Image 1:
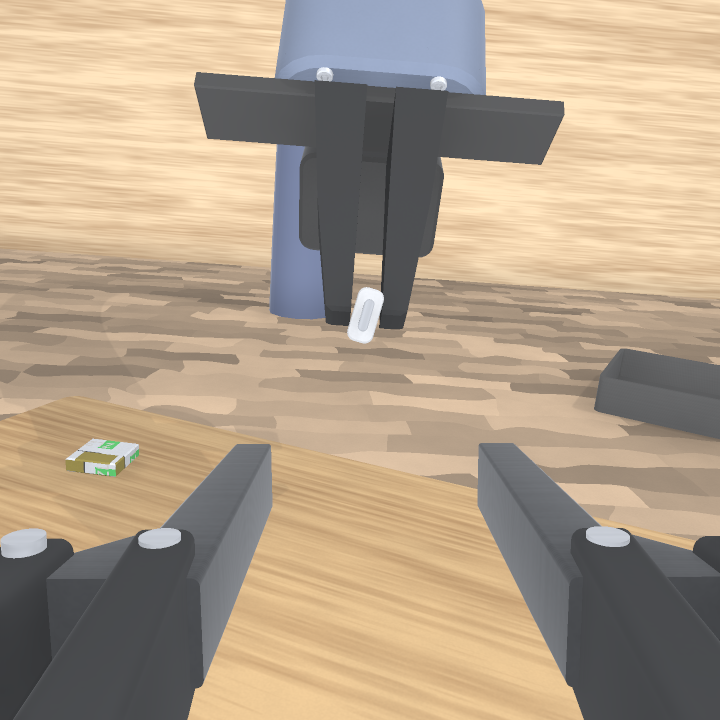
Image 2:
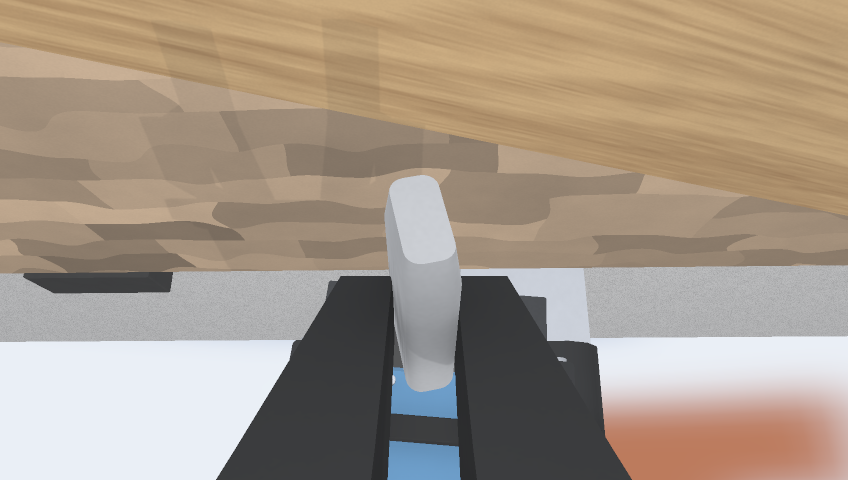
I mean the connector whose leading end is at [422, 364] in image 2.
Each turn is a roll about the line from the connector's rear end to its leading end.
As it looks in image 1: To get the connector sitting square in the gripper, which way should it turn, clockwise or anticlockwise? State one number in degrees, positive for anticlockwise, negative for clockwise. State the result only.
12

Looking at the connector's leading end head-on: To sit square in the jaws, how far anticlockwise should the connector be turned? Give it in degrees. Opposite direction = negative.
12

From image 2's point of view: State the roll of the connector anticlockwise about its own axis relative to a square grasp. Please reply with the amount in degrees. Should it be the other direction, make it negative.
12
